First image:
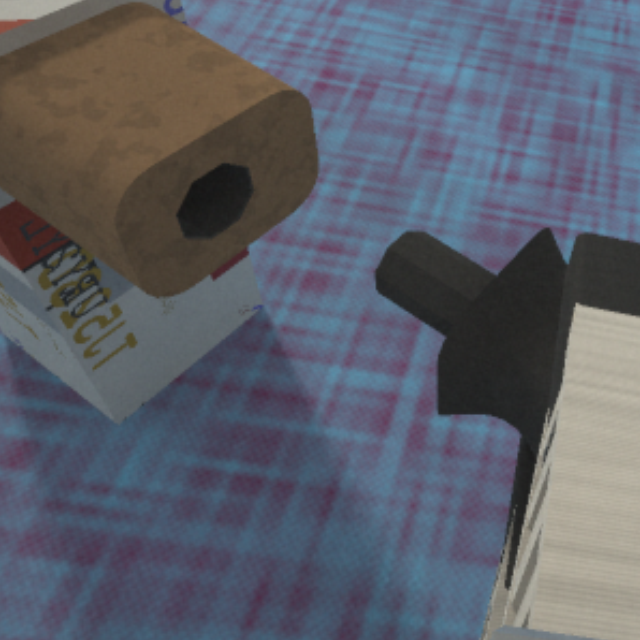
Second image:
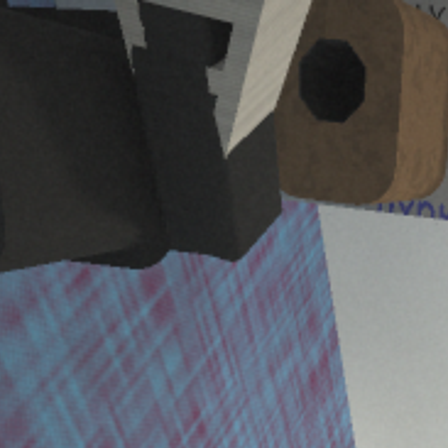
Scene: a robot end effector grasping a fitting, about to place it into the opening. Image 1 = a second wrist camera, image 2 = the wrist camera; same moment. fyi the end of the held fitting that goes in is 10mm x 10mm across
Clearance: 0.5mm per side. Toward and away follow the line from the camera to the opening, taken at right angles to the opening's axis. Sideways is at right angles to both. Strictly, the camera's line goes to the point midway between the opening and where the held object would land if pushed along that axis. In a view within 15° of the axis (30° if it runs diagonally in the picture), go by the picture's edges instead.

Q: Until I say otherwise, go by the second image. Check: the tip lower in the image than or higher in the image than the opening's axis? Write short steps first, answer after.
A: Tip at (233, 149), opening at (331, 81)
Gap along the axis ≈ 22.1 mm
Pushed straight in, it lands at (298, 151)
Its miss has a component of 74.1 px toward the bottom of the picture
Scale that way ≈ 6.92 px/mm
Offset = 74.1 / 6.92 = 10.7 mm
Final answer: lower
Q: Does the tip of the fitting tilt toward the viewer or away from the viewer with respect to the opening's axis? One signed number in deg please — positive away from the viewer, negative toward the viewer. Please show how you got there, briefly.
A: Tip at (233, 149)
30 mm back along its center line: (106, 144)
If it were straight, that would be at (106, 144)
The difference has a component of 0.0 px toward the viewer
At about 7.61 px/mm, that's 0.0 / 7.61 = 0.0 mm
Its rear end leans asin(0.0 / 30) = 0° that way
Final answer: 0
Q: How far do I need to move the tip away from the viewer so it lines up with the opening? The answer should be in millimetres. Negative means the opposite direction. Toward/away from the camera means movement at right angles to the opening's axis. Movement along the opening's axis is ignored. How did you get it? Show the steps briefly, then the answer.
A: The second image: tip at (233, 149), opening at (331, 81)
The first image: tip at (398, 259), opening at (217, 202)
Let g be the gap along the axis, d the offset away from the second image's camera, and s the offset downward in the second image
s ≈ 10.7 mm
In the second image it looks 12.8 mm out along the axis: 0.39 g + 0.92 d - 0.08 s = 12.8
In the first image it looks 23.4 mm out along the axis: 0.8 g + 0.54 d + 0.28 s = 23.4
Solving: g = 21.7 mm, d = 5.6 mm
Final answer: -5.6
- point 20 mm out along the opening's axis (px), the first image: (328, 275)
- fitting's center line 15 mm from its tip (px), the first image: (483, 313)
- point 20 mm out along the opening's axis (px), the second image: (275, 69)
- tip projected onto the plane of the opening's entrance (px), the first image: (283, 187)
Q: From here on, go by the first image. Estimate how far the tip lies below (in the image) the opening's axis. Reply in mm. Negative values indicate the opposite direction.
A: -6.7
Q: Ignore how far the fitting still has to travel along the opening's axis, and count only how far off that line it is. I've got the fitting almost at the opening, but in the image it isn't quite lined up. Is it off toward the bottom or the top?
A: top
